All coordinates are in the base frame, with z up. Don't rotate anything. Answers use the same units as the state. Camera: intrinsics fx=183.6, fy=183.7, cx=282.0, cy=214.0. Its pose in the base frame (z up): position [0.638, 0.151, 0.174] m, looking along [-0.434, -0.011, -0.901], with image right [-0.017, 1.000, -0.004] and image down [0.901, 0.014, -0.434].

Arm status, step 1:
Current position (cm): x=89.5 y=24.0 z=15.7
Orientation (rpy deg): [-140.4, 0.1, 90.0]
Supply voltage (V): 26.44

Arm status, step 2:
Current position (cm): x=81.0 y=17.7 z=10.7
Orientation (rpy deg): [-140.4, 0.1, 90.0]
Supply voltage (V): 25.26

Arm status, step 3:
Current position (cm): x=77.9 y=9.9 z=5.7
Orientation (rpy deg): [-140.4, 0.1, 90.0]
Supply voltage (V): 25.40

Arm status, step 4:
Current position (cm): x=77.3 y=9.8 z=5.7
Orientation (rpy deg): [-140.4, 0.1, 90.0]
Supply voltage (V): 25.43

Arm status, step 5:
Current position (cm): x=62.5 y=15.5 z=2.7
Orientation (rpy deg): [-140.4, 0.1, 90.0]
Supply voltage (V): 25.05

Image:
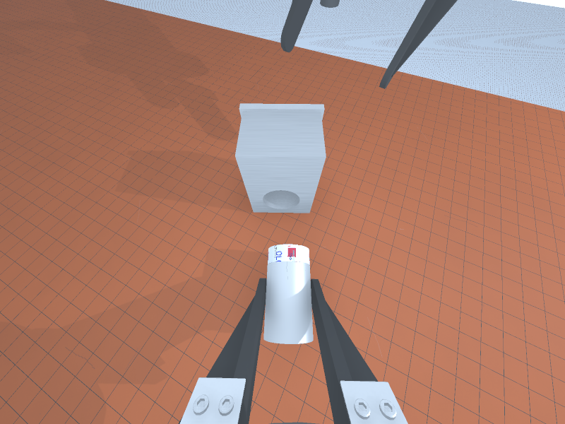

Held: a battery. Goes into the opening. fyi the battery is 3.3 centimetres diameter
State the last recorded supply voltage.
25.05 V
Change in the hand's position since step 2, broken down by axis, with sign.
x=-18.5 y=-2.2 z=-8.0
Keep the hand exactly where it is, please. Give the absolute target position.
x=62.5 y=15.5 z=2.7
